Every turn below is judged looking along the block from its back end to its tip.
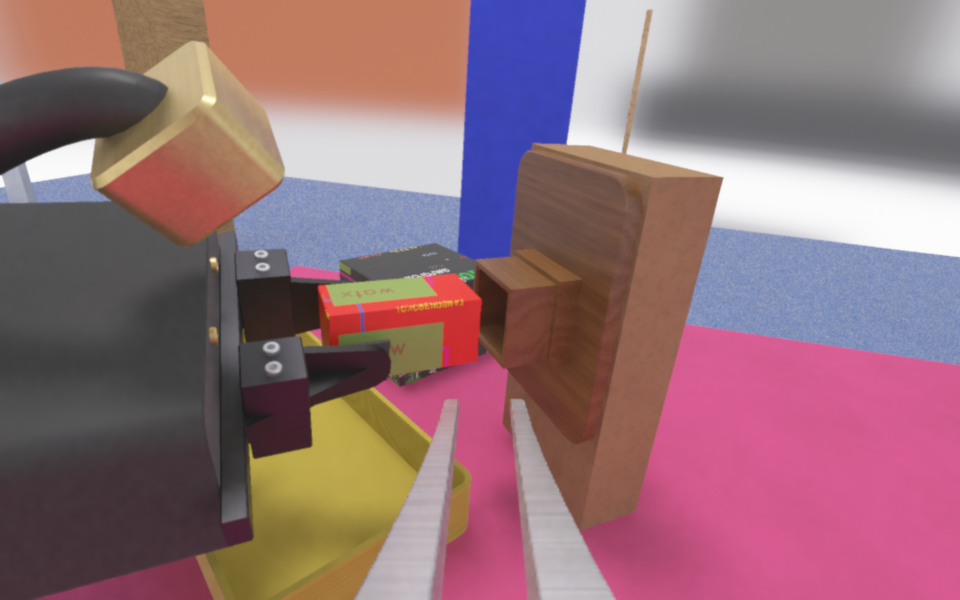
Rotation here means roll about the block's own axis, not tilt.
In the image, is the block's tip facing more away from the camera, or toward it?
away
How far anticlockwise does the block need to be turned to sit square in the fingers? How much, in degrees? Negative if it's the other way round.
-14
